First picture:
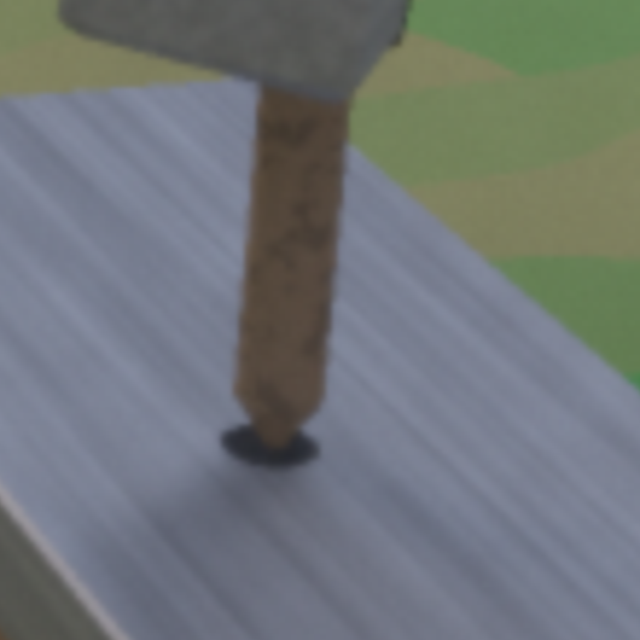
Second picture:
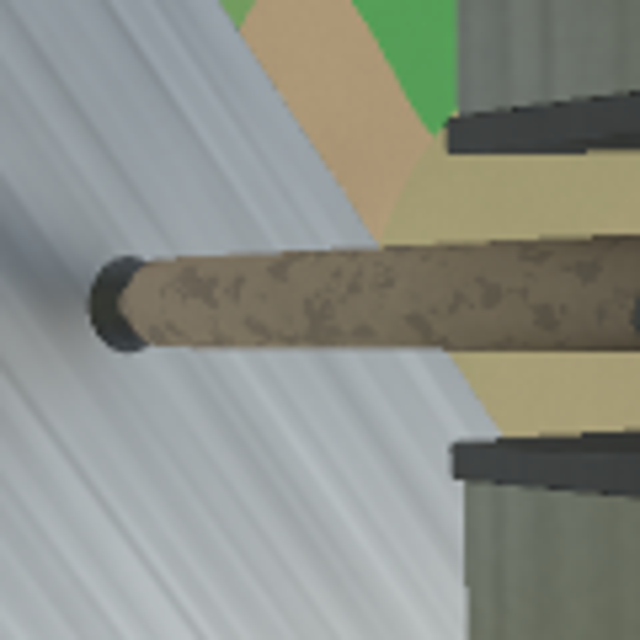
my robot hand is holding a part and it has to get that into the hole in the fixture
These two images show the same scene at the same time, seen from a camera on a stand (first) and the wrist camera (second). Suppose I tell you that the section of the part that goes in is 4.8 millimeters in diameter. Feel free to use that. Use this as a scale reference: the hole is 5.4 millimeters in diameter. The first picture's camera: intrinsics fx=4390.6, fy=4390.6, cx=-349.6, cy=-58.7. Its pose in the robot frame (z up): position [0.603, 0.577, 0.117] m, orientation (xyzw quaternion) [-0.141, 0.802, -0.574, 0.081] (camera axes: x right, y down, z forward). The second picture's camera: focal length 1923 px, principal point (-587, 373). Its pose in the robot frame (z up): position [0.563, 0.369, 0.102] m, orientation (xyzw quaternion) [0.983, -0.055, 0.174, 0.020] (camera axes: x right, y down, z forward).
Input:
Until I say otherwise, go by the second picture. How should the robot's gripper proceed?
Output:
It's lined up and straight, so push it straight in.
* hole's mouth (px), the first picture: (269, 445)
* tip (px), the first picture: (274, 444)
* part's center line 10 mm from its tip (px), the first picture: (289, 272)
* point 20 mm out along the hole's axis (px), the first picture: (300, 97)
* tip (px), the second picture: (126, 303)
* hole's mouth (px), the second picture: (128, 304)
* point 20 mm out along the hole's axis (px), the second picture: (433, 299)
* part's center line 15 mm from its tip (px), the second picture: (343, 299)
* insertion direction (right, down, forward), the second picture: [-0.34, -0.02, 0.94]
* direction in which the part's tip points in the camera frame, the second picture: [-0.34, -0.02, 0.94]
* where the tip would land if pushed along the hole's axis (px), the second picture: (124, 303)
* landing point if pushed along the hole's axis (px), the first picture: (274, 447)

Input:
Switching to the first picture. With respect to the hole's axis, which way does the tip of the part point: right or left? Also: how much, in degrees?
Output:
0.0°
